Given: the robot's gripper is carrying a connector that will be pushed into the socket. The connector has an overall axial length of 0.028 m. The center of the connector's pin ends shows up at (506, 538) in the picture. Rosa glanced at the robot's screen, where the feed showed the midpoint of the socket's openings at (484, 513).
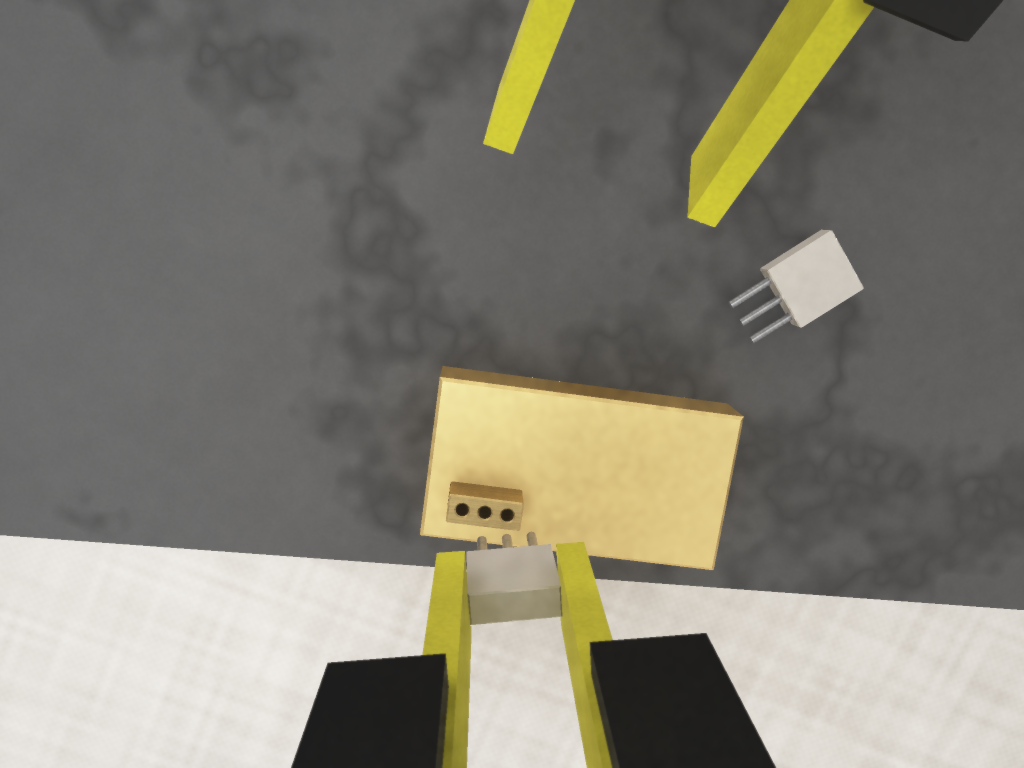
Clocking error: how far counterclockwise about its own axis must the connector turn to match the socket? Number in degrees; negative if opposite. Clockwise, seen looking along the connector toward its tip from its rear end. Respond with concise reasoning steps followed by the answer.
Across its tip, its midline runs from (477, 540) to (535, 535)
Matched to the socket, that would run from (477, 535) to (535, 541)
So it's rolled about 12° counterclockwise
=> -12

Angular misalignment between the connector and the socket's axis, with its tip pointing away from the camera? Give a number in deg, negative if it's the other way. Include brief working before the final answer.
If it were straight, the connector would be seen about 22° from end-on
It's seen about 24° from end-on
Its rear end leans 24 - 22 = 2° away from the camera, so its tip points toward the camera
=> -2

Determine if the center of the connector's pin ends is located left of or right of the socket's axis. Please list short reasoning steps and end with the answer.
Tip at (506, 538), socket at (484, 513)
Gap along the axis ≈ 16.5 mm
Pushed straight in, it lands at (504, 510)
Its miss has a component of 20.2 px right
Scale that way ≈ 4.47 px/mm
Offset = 20.2 / 4.47 = 4.5 mm
=> right
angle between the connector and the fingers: 3°
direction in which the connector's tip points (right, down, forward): [-0.07, -0.25, 0.97]
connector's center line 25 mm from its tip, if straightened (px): (509, 590)
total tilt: 3°
